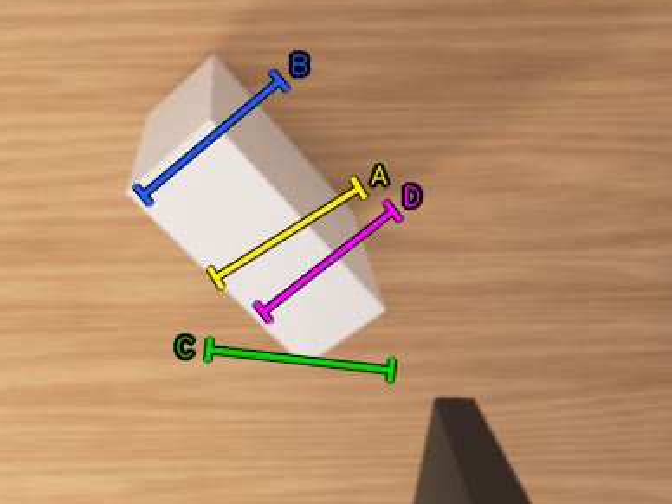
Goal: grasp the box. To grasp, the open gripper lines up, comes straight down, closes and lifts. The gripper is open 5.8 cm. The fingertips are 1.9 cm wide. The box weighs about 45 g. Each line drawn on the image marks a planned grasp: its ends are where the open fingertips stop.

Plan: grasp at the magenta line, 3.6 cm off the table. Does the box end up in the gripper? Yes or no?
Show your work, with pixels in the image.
Open fingertips: [262, 312] and [392, 211]
Way in: clear.
The fingers overlap it by 3.6 cm from their tips.
Width at the pads: 3.1 cm
Once gripped, the pads press on it head-on.
Weight: about 45 g
Center of mass: [257, 203], 3.5 cm horizontally from the middle of where it's gripped
The pads can hold that.
Answer: Yes
